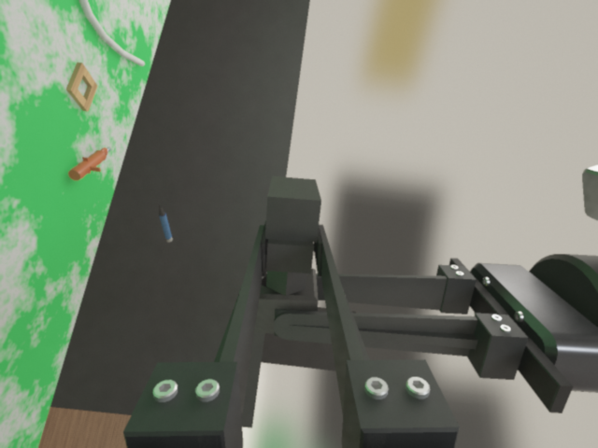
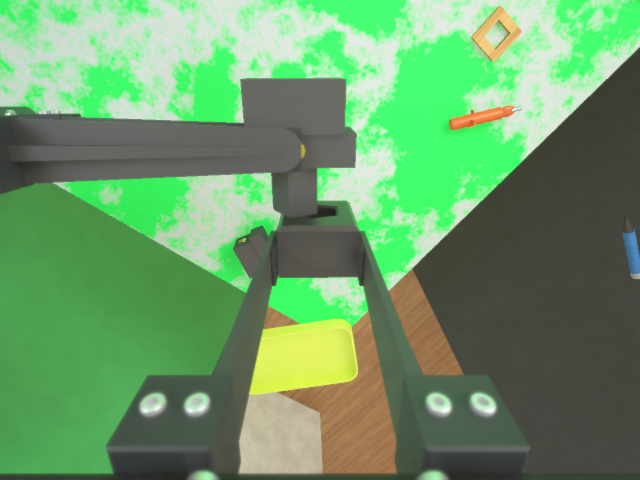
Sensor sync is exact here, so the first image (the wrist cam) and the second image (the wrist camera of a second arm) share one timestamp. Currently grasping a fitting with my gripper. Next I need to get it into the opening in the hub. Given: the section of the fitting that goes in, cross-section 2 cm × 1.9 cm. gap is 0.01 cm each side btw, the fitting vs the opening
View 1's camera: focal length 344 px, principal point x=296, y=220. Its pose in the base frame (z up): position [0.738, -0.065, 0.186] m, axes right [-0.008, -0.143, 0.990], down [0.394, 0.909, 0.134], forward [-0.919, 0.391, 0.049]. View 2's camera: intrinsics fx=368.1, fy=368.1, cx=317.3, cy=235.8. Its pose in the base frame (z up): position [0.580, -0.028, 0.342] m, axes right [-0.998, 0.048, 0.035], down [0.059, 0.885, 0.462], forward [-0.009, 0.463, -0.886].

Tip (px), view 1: x=285, y=285
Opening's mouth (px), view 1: x=277, y=279
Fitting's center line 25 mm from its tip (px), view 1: x=289, y=241
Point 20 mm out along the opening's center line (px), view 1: x=277, y=246
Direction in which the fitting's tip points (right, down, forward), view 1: [-0.09, 0.93, 0.35]
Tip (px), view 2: x=297, y=209
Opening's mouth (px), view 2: x=317, y=210
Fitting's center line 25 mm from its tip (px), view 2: x=295, y=152
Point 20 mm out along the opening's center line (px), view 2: x=316, y=166
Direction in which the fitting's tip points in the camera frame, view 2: [0.00, 0.91, 0.41]
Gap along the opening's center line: 2.0 mm
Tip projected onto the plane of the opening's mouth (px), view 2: x=297, y=214
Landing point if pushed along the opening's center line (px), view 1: x=285, y=288
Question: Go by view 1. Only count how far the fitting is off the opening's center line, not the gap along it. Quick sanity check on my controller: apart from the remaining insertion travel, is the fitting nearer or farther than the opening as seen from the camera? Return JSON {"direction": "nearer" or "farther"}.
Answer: {"direction": "nearer"}
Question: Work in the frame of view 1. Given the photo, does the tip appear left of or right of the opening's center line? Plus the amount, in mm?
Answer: 4.7 mm right
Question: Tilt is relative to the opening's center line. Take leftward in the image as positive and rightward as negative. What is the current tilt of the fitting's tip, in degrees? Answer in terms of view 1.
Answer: 3°
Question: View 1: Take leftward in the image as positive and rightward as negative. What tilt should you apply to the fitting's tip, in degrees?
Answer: -3°
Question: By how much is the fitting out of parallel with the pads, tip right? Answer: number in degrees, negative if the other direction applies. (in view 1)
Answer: -5
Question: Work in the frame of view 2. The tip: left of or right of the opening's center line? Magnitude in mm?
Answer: 8.8 mm left
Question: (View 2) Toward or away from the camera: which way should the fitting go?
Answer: Away from the camera
